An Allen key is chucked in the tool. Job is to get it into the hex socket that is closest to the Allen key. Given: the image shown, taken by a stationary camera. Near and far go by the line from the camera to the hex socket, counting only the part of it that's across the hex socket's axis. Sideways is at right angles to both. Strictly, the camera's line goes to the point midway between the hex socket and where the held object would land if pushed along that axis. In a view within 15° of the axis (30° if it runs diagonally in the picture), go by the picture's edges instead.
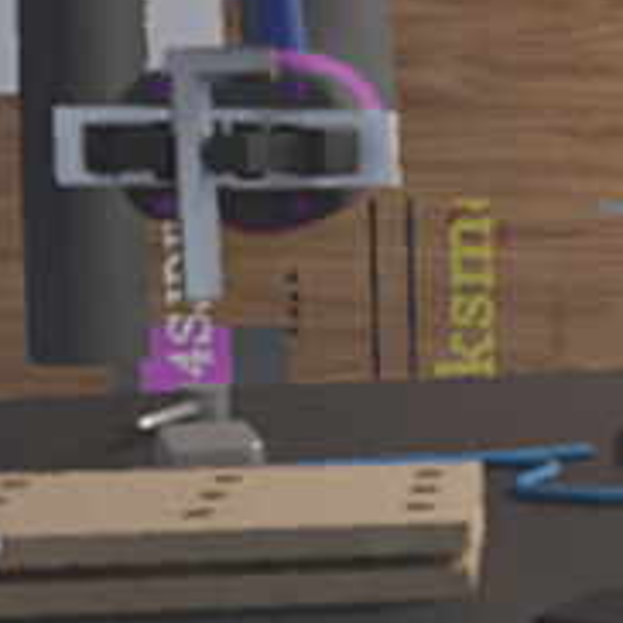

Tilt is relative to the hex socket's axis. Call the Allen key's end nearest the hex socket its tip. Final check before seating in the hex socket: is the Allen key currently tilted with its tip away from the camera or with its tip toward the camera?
It is tilted with its tip 8° toward the camera.

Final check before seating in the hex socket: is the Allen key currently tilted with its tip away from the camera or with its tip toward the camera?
It is tilted with its tip 8° toward the camera.
